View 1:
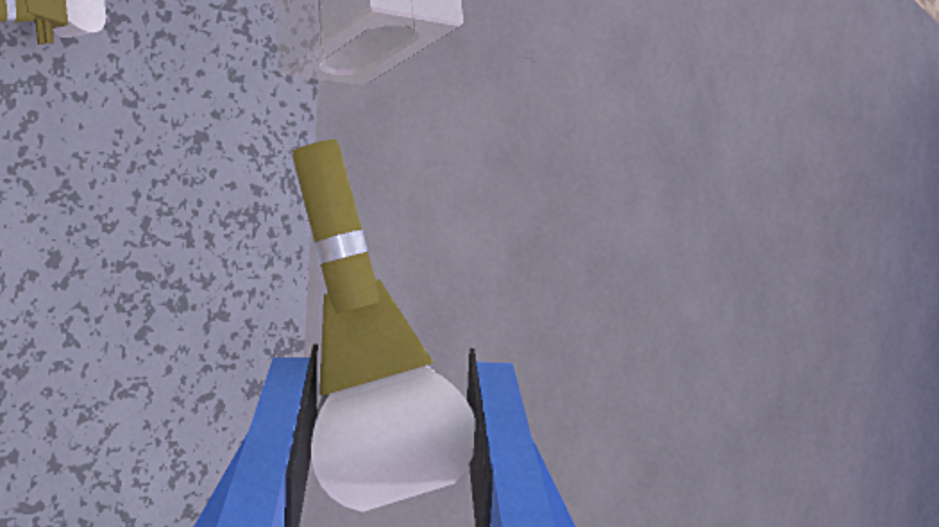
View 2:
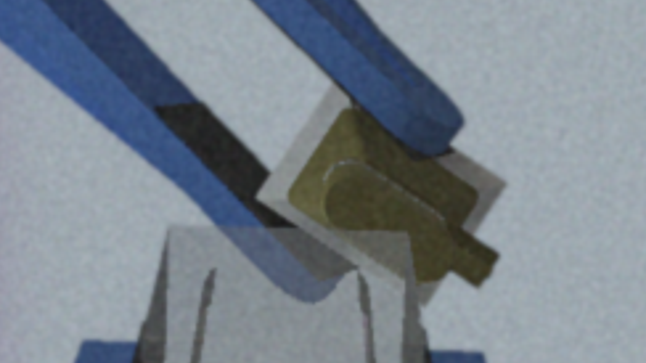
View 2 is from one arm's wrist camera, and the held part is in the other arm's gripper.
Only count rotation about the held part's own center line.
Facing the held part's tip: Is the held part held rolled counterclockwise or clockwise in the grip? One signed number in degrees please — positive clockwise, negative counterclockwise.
-3
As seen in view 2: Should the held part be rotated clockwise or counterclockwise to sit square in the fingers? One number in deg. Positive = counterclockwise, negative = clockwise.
-3
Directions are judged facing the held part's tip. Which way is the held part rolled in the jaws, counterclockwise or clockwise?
Counterclockwise
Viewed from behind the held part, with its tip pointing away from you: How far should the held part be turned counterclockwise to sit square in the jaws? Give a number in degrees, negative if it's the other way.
+3
